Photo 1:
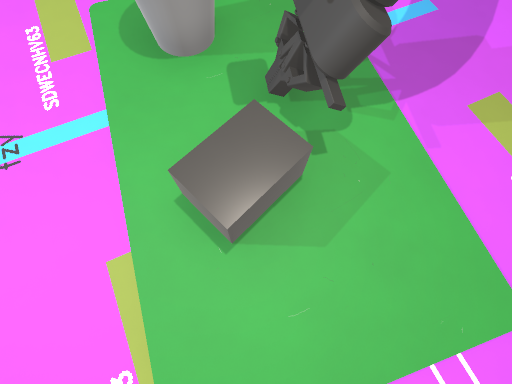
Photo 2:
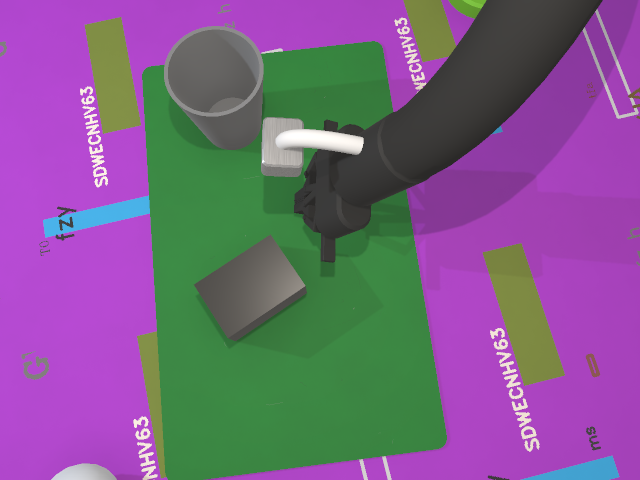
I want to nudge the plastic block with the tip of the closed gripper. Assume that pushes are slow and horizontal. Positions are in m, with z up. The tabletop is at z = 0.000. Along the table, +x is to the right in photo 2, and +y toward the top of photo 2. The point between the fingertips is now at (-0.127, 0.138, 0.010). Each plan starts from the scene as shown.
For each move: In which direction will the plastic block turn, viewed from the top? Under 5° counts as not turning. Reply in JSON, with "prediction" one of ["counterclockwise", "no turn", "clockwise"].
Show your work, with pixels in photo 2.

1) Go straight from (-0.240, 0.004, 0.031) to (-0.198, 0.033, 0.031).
Center of mass: (252, 289)
Path: (175, 339) to (223, 307)
Looking along the push, its line passes 0.001 m right of the center of mass.
That leaves almost no lever to turn it.
Answer: {"prediction": "no turn"}

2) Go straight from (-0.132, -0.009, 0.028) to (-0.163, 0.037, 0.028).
Center of mass: (252, 289)
Path: (293, 353) to (261, 303)
Looking along the push, its line passes 0.001 m left of the center of mass.
That leaves almost no lever to turn it.
Answer: {"prediction": "no turn"}

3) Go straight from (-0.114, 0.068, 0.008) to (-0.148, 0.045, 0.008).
Center of mass: (252, 289)
Path: (314, 274) to (280, 297)
Looking along the push, its line passes 0.019 m left of the center of mass.
Pushing on the left turns it clockwise.
Answer: {"prediction": "clockwise"}
